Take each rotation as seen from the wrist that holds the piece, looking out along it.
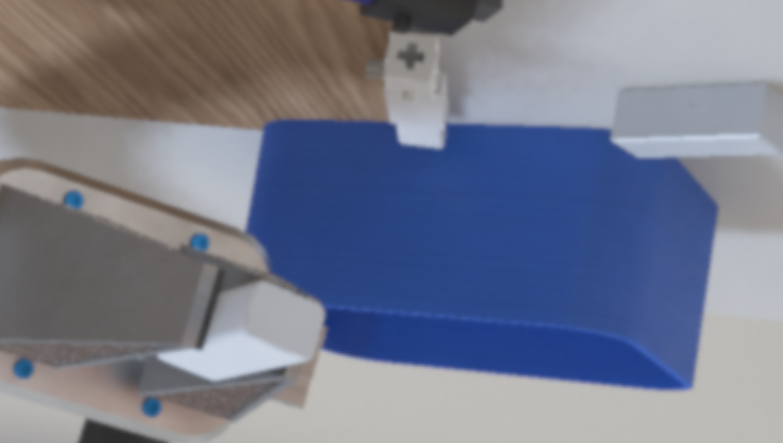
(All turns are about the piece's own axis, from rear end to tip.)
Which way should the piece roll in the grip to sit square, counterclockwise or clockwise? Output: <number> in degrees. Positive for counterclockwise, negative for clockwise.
-5
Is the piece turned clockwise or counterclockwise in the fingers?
counterclockwise
